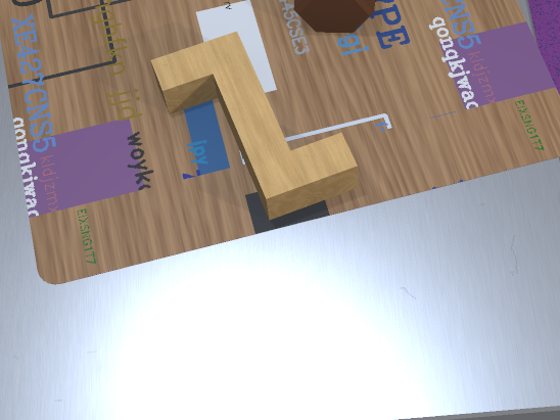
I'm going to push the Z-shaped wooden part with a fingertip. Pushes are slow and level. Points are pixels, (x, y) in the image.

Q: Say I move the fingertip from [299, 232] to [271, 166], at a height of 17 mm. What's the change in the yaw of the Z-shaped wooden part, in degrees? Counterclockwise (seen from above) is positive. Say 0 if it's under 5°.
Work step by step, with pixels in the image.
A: In the image, it goes mostly up.
The center of mass is at [252, 123].
The push's line passes through the center of mass.
Pushing up, through the center of mass, slides it with almost no turn.
Answer: 0
